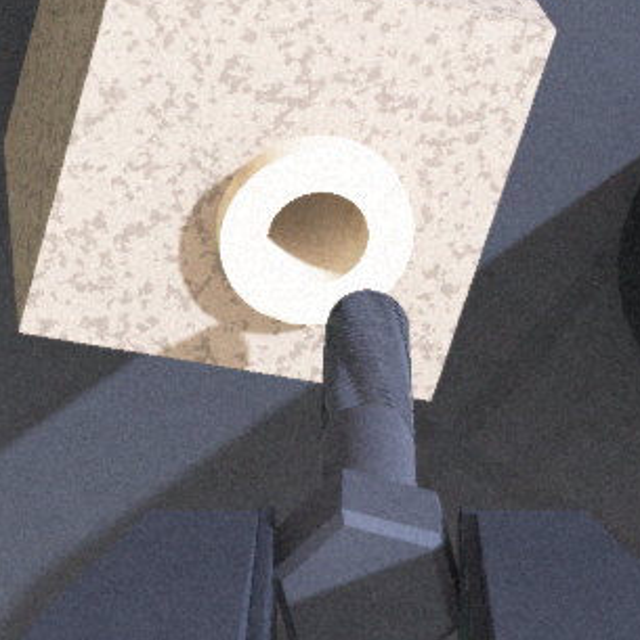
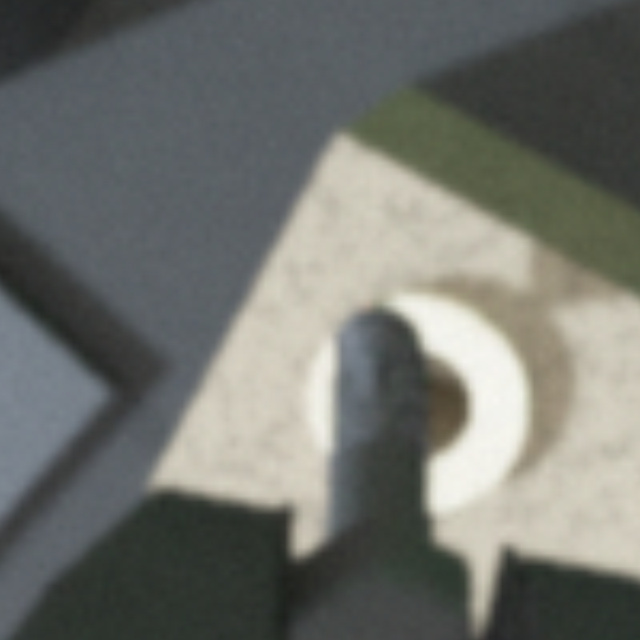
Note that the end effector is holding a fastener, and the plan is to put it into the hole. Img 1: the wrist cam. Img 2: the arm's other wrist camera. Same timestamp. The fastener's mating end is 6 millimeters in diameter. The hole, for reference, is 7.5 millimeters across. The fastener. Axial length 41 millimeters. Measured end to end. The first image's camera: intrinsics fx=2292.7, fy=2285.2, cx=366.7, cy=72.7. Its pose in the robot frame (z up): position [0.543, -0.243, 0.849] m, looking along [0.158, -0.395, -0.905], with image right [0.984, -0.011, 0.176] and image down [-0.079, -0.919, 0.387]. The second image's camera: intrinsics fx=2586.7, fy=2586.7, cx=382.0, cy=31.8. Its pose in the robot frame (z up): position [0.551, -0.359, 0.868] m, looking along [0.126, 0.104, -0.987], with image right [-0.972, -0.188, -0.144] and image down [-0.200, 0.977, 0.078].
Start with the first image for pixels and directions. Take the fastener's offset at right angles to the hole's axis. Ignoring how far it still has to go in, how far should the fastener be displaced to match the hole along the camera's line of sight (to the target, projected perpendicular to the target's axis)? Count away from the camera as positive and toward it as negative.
-5 mm

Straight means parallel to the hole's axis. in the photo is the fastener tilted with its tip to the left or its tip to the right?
right

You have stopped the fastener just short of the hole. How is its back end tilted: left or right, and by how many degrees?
Left, 7°

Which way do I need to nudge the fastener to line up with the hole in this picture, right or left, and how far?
Left, 1 mm

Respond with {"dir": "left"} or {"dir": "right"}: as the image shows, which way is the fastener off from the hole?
{"dir": "right"}

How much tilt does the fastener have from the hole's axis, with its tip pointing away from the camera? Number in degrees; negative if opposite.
+11
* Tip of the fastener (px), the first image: (367, 326)
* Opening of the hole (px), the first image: (317, 238)
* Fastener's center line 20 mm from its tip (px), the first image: (367, 443)
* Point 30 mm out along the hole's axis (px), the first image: (396, 465)
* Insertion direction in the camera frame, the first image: [-0.18, -0.39, 0.91]
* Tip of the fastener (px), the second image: (379, 346)
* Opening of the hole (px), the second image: (417, 405)
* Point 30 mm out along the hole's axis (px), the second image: (343, 528)
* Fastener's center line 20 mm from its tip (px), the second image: (379, 481)
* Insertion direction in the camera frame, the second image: [0.14, -0.08, 0.99]
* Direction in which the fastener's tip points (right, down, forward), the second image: [0.00, -0.25, 0.97]
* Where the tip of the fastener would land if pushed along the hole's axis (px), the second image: (391, 329)
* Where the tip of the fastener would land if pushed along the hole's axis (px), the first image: (353, 290)

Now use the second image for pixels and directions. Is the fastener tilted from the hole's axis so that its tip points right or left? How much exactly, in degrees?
8 degrees left

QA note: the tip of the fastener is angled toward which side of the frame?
Left
